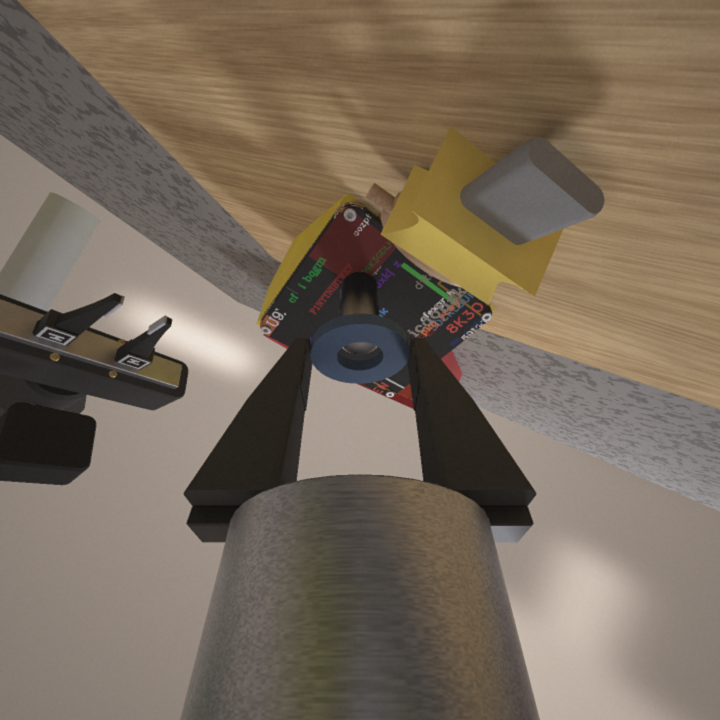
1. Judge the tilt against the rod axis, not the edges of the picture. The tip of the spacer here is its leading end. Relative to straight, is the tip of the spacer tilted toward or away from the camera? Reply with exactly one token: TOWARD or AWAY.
TOWARD
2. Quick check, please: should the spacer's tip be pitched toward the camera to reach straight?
No
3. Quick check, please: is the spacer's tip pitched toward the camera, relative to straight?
Yes
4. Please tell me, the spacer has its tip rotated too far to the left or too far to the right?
Too far to the left.
